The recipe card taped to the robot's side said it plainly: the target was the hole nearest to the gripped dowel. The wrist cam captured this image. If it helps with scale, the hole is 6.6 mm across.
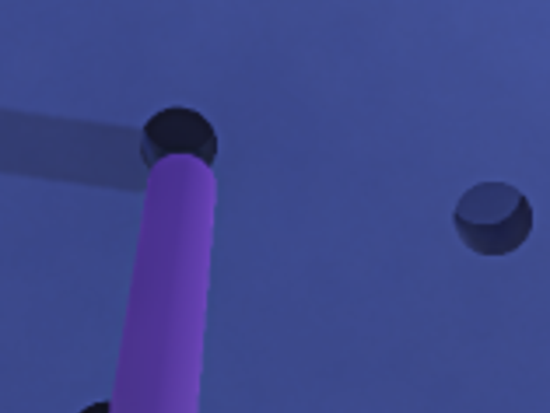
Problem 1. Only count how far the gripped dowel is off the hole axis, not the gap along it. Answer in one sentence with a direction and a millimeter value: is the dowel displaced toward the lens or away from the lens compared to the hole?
It is displaced 2.0 mm away from the lens.

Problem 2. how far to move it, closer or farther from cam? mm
closer, 2.0 mm

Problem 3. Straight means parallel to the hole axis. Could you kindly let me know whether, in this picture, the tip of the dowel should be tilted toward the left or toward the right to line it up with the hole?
The tip should be tilted toward the left.

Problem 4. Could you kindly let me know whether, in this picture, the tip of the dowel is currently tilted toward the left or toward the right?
The tip is tilted toward the right.

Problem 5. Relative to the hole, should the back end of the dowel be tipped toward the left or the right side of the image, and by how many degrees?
Toward the right side, 2 degrees
